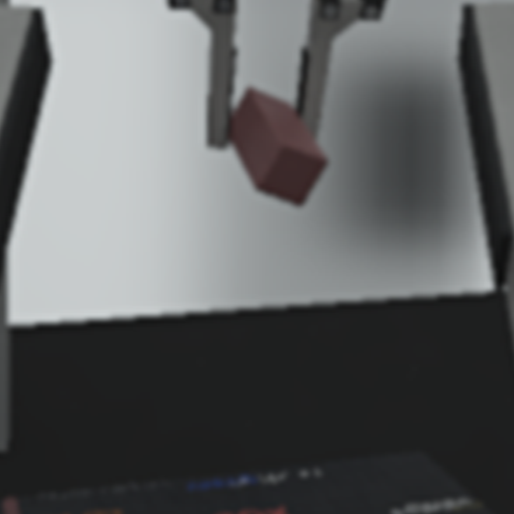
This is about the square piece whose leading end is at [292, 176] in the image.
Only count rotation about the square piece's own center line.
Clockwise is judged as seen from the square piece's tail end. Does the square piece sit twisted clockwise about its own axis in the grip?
no

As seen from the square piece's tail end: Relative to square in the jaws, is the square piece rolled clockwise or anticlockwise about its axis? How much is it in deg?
anticlockwise, 24°

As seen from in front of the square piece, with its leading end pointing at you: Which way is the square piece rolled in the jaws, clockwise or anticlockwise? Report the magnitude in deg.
clockwise, 24°
